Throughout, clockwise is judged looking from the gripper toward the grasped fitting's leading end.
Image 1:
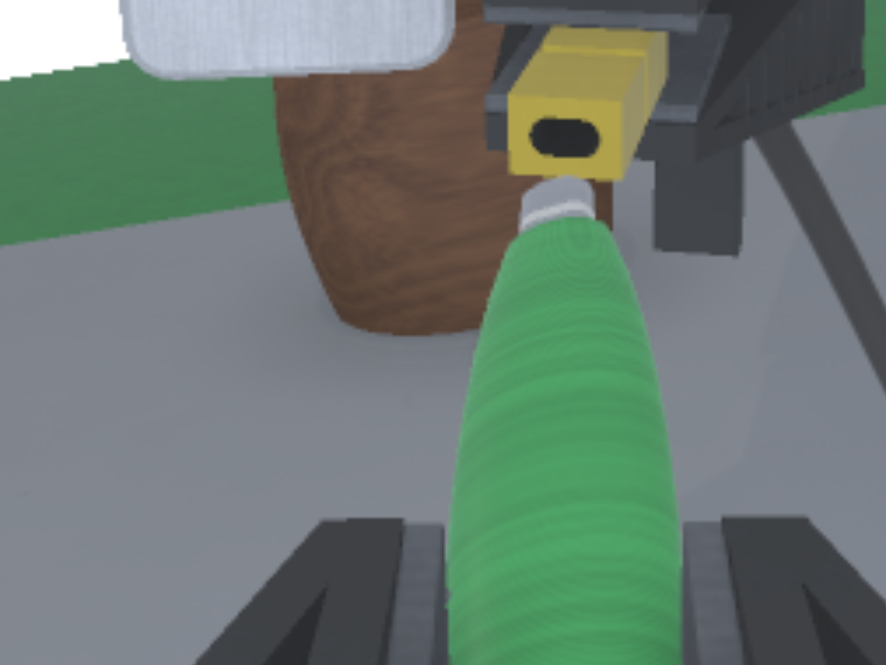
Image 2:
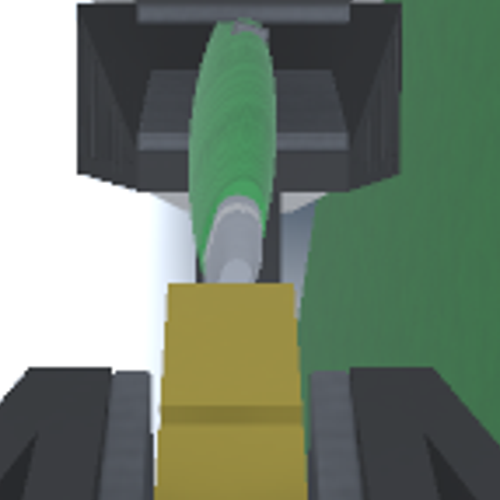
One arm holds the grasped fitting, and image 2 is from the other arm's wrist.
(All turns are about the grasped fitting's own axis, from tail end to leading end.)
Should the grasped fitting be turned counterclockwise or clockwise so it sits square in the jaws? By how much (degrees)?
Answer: clockwise, 16°
